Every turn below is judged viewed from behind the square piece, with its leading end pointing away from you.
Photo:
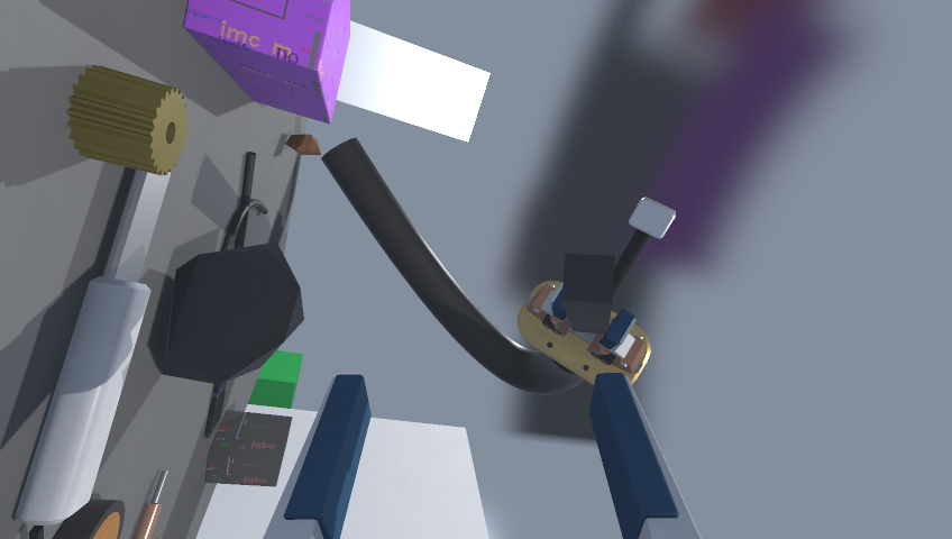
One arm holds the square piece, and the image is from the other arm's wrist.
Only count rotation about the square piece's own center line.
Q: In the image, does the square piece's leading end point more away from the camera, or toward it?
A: Toward
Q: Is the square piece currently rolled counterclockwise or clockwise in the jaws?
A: Clockwise
